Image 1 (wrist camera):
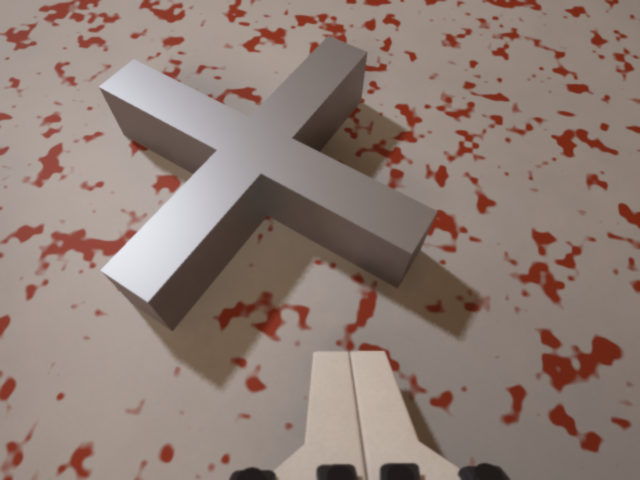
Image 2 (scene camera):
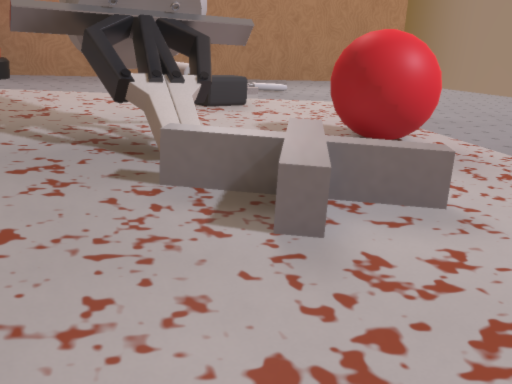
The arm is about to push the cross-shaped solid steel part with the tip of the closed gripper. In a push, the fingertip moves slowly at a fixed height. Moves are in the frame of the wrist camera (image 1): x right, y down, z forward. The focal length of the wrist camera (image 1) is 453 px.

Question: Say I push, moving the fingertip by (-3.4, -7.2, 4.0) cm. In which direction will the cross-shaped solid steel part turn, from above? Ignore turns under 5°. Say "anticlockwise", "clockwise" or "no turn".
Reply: no turn
